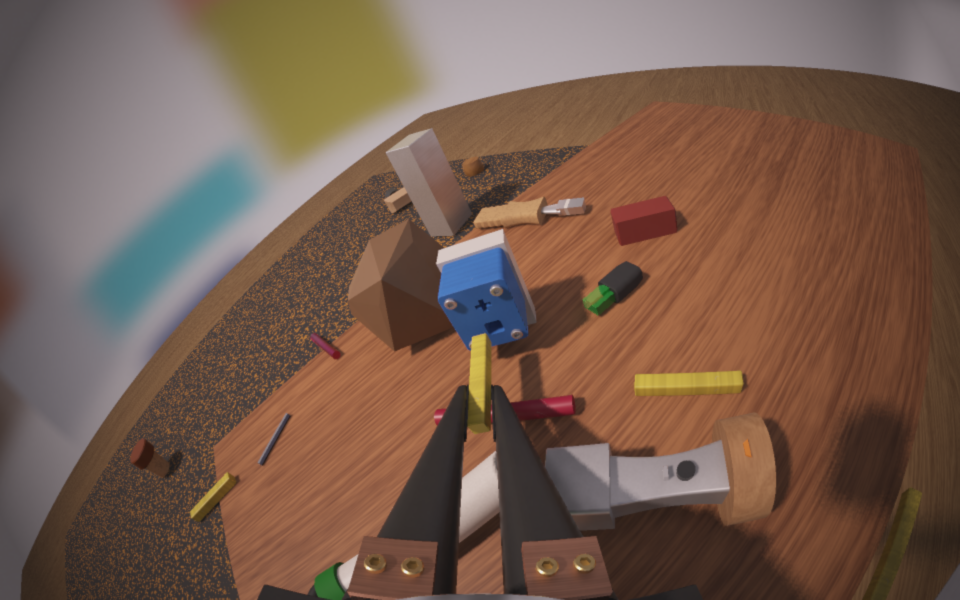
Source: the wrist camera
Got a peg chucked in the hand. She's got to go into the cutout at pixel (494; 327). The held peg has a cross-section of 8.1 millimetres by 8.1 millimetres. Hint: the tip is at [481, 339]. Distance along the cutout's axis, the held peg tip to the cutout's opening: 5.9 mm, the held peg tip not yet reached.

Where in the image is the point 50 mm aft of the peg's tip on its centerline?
[479, 425]
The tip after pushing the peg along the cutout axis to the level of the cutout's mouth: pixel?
[481, 331]
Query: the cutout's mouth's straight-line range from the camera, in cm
19.6 cm
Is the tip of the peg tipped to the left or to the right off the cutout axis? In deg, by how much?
Right, 1 degree
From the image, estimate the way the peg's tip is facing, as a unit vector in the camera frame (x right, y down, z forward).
[0.03, -0.65, 0.76]
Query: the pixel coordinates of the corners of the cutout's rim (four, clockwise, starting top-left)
[483, 323], [499, 319], [505, 330], [489, 335]
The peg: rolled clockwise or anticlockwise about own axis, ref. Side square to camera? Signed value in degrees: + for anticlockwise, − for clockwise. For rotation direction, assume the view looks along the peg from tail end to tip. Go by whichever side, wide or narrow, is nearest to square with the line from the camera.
24
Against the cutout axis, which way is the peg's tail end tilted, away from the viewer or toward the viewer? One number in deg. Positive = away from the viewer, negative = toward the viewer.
-1
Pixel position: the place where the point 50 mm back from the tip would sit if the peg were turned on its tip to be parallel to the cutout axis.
[480, 426]
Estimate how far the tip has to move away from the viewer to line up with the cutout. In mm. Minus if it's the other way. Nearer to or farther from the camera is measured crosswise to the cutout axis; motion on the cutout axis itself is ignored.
-2.8
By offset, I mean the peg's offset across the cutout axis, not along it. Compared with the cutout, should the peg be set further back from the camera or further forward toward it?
Further forward
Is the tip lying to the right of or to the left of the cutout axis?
Left
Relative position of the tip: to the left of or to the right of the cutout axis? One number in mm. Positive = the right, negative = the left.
-6.4
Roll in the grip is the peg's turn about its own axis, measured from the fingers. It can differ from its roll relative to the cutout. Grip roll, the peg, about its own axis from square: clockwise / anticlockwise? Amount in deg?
Anticlockwise, 23 degrees
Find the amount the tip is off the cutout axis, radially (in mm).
7.0 mm
